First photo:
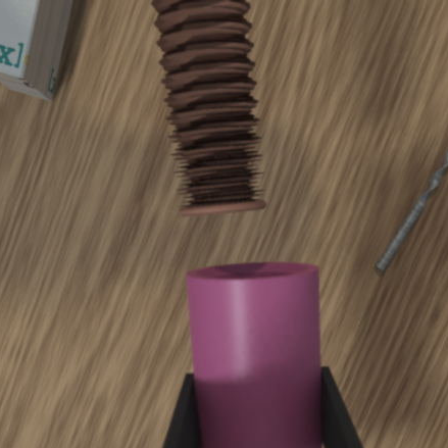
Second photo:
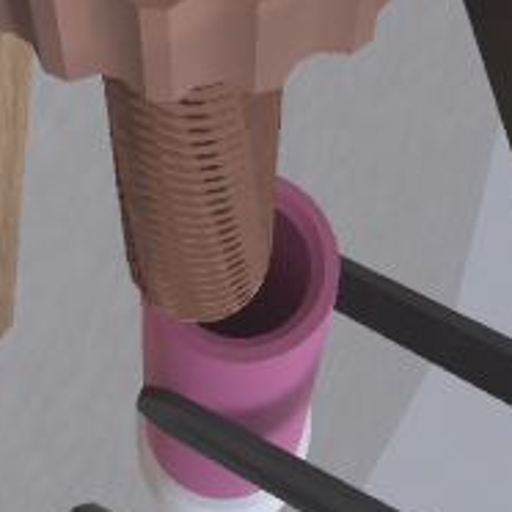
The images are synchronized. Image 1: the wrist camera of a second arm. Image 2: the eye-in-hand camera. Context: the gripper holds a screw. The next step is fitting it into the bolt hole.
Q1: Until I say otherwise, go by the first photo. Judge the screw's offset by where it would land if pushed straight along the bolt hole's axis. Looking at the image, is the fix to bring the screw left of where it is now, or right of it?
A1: The fix is to bring it right.
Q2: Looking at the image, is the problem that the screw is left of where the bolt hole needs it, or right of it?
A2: It's left of it.
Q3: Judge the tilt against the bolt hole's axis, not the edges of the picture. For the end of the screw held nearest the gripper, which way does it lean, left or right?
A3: left
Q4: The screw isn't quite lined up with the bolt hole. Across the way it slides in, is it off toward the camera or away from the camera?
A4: away
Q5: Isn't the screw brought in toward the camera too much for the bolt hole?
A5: No
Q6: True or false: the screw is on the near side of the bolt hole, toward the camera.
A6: False
